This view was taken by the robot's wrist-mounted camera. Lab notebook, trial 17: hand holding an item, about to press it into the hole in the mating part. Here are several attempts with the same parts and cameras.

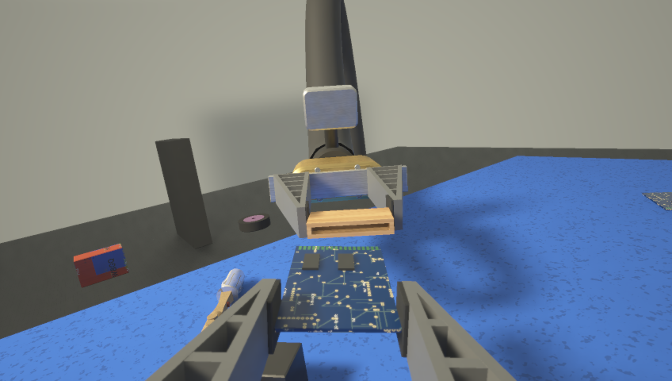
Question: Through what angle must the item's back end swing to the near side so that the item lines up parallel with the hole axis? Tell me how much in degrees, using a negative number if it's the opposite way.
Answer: 4
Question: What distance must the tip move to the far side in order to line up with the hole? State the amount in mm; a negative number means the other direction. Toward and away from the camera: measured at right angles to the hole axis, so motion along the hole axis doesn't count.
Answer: -2
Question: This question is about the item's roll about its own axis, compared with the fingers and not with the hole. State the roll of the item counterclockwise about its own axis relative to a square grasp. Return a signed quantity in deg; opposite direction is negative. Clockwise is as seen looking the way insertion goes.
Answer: 0

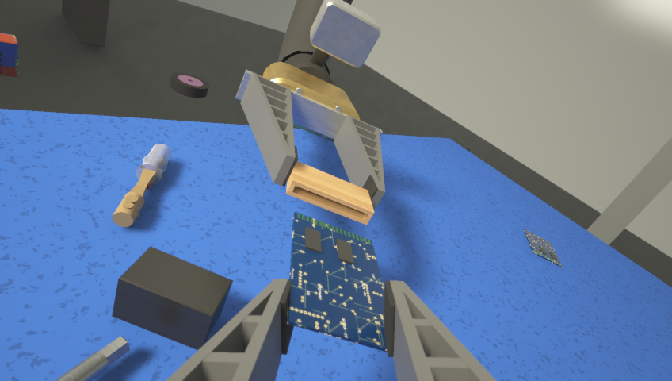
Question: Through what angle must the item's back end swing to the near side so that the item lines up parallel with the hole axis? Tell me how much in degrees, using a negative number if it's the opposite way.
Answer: 0
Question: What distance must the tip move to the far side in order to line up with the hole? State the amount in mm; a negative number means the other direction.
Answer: 0
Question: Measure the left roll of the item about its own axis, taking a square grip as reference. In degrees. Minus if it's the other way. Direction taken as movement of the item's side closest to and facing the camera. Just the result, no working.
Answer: -27
